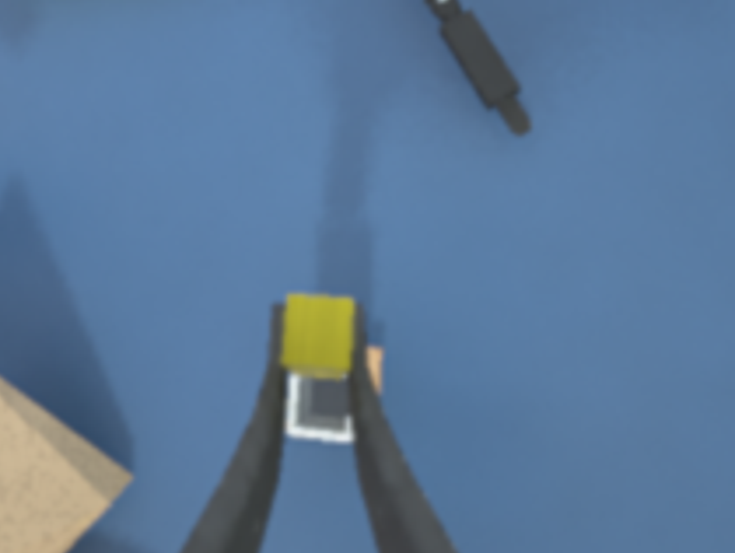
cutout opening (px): (322, 401)
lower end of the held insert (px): (318, 352)
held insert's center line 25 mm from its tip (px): (318, 345)
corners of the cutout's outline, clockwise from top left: (298, 370), (350, 376), (346, 433), (294, 427)
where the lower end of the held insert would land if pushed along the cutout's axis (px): (319, 351)
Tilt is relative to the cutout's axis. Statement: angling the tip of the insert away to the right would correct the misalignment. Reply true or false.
true
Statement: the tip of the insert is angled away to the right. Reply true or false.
false
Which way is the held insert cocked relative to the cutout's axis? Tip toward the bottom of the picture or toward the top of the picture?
down
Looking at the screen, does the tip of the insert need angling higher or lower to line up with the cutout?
Higher
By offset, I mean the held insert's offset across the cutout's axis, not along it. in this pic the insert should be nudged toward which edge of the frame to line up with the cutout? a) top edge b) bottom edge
b
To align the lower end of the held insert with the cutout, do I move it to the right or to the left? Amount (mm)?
0.5 mm right
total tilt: 9°
